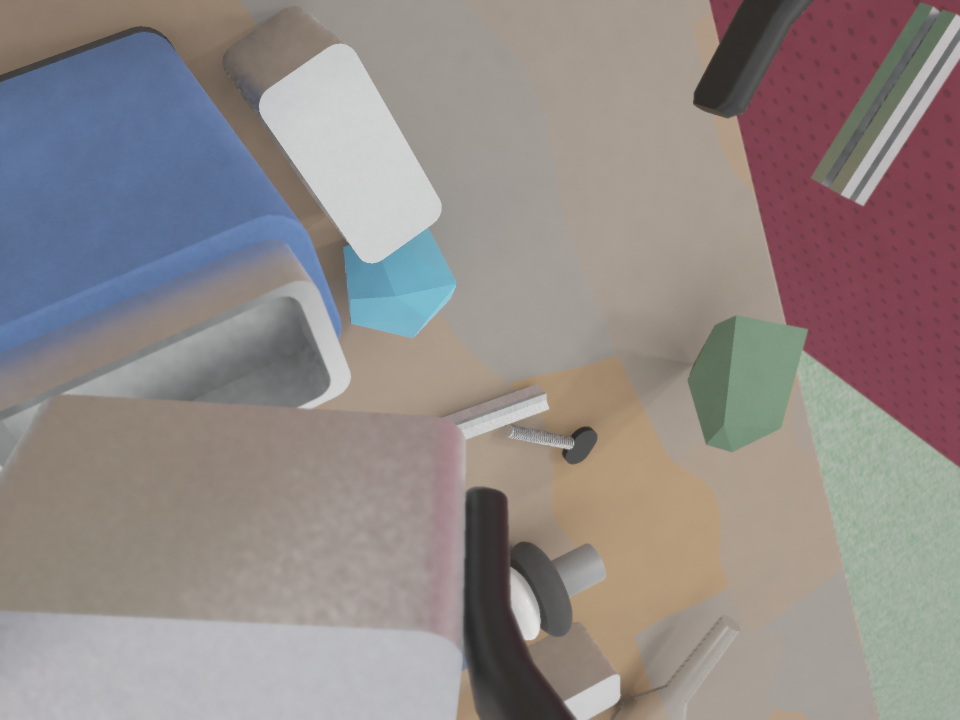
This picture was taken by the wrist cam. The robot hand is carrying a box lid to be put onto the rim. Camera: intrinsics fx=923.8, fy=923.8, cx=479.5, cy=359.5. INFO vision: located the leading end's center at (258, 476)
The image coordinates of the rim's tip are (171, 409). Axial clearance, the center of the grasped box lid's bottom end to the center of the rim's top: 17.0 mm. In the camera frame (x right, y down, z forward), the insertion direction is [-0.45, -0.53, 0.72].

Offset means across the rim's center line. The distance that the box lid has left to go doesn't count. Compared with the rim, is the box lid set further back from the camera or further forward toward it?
Further back

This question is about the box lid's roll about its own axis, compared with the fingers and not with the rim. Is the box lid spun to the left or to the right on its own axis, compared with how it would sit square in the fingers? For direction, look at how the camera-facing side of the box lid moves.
Right

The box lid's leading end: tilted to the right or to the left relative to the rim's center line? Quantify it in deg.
Right, 27°

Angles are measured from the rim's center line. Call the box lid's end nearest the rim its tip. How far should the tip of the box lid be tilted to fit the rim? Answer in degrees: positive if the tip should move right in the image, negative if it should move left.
-27°

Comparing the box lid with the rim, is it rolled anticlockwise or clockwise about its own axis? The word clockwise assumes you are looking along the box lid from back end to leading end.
Clockwise

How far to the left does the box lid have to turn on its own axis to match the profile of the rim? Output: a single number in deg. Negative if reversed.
16

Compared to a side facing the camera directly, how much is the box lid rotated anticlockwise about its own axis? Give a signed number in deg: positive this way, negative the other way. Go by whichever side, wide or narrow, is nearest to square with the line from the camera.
14

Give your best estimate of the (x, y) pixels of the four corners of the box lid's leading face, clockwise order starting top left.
(30, 390), (468, 416), (456, 550), (69, 530)

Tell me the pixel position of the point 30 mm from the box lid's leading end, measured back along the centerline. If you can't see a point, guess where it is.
(203, 681)

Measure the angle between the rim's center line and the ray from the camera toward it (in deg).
37°

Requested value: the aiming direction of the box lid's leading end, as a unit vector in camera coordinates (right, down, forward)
[0.00, -0.61, 0.80]

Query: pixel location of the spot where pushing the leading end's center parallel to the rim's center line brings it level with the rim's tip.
(225, 402)

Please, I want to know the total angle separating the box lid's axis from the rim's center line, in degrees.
27°
